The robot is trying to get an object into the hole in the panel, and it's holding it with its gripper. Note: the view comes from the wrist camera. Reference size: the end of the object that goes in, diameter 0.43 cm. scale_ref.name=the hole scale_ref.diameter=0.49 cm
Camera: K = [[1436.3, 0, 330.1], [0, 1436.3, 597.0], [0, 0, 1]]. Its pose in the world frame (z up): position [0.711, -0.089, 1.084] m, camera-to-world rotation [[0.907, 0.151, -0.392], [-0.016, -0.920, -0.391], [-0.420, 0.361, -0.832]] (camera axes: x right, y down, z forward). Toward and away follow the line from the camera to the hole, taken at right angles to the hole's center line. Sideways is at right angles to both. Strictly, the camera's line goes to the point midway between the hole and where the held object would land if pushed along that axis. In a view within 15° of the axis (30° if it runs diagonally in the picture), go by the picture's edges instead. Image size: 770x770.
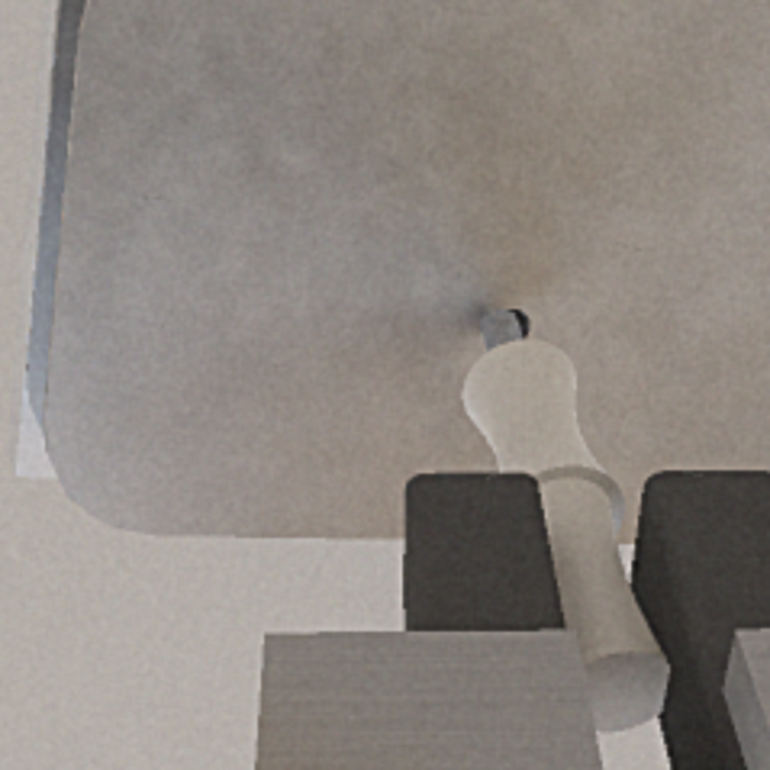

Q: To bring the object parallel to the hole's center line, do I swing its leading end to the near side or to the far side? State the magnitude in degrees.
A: near side, 3 degrees
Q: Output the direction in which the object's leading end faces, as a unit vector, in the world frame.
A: [-0.47, 0.32, -0.83]
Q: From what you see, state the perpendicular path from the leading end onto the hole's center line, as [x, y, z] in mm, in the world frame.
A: [1.7, -1.5, -1.9]
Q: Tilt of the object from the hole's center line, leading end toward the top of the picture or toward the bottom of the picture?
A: up
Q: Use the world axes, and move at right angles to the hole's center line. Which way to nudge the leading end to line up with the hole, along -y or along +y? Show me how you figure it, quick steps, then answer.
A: Move toward the bottom of the picture ≈ -0.5 mm, along [-0.55, -0.76, 0.35]
Move to the far side ≈ 2.9 mm, along [0.50, -0.64, -0.59]
y: -0.5 × -0.76 + 2.9 × -0.64 = -1.5 mm
Final answer: -y
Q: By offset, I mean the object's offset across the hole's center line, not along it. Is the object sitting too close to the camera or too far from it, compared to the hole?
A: Too close
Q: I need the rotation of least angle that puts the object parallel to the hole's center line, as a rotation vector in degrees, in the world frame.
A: [-6, 13, 8]
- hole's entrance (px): [510, 329]
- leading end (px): [498, 324]
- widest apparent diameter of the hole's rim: 43 px
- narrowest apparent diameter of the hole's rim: 35 px
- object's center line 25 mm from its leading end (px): [540, 453]
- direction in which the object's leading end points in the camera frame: [-0.08, -0.66, 0.75]
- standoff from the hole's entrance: 2.0 mm
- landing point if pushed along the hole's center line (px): [491, 318]
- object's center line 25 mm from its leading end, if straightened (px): [599, 411]
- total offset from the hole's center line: 3.0 mm
